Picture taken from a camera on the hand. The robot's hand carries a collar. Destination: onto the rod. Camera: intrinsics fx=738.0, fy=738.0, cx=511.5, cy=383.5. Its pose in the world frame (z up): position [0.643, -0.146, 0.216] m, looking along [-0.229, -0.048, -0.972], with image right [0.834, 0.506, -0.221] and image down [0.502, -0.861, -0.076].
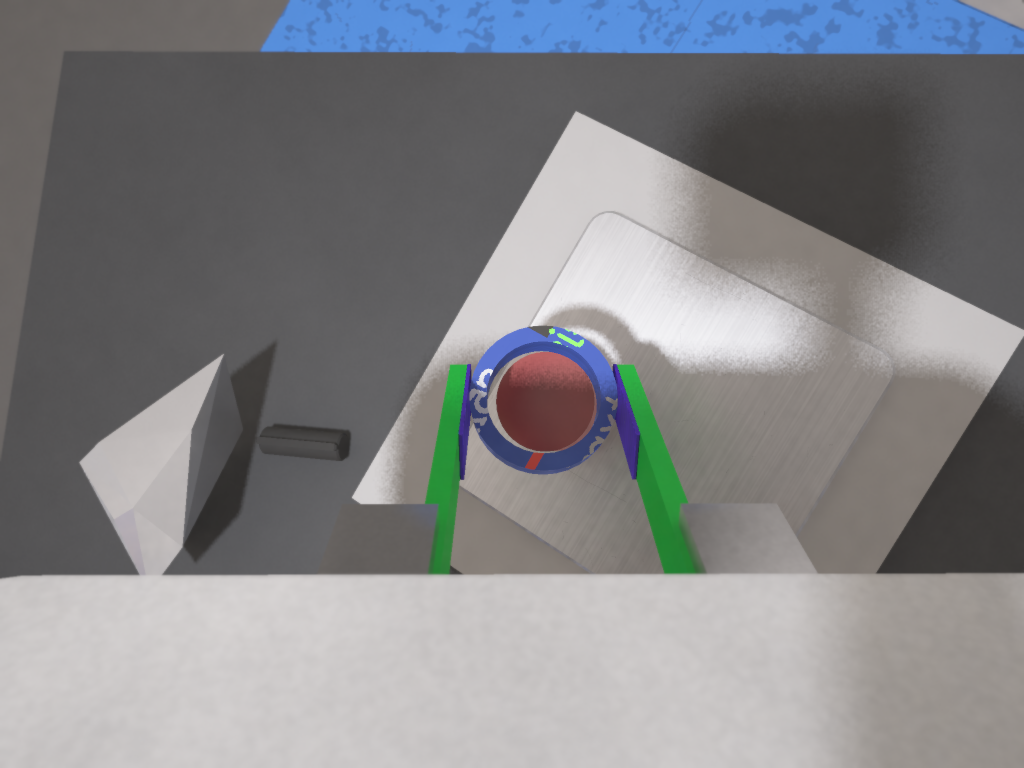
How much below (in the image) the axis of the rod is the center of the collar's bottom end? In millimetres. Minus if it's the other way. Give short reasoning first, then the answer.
Leading end at [542, 403], rod at [544, 401]
Gap along the axis ≈ 10.3 mm
Pushed straight on, it lands at [550, 405]
Its miss has a component of 4.6 px down in the image
Scale that way ≈ 4.32 px/mm
Offset = 4.6 / 4.32 = 1.1 mm
Answer: 1.1
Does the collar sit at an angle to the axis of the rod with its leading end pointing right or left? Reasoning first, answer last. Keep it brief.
Leading end at [542, 403]
10 mm back along its center line: [544, 393]
If it were straight, that would be at [533, 401]
The difference has a component of 10.7 px right
At about 4.81 px/mm, that's 10.7 / 4.81 = 2.2 mm
Its back end leans asin(2.2 / 10) = 13° that way, so its leading end points left
Answer: left
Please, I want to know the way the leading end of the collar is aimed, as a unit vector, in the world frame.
[-0.11, -0.25, -0.96]
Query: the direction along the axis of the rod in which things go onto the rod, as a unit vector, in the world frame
[0.00, 0.00, -1.00]
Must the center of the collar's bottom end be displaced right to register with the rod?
no
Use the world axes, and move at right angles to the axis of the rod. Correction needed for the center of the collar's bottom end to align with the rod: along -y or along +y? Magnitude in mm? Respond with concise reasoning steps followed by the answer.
Move right ≈ -1.3 mm, along [0.86, 0.52, 0.00]
Move down in the image ≈ -1.1 mm, along [0.52, -0.86, 0.00]
y: -1.3 × 0.52 + -1.1 × -0.86 = 0.3 mm
Answer: 0.3 mm +y
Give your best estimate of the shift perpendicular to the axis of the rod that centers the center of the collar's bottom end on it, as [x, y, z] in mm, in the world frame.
[-1.7, 0.2, 0.0]
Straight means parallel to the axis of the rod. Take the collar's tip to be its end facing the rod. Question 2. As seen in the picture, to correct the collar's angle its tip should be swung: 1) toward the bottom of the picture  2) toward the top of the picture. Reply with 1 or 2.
2
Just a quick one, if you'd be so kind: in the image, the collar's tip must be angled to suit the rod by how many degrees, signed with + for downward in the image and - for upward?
-9°
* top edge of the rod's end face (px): [544, 351]
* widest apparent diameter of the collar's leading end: 142 px
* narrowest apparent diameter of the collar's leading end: 137 px
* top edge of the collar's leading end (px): [541, 335]
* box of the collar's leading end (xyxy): [471, 336, 612, 474]
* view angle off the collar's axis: 12°
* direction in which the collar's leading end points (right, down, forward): [0.00, 0.24, 0.97]
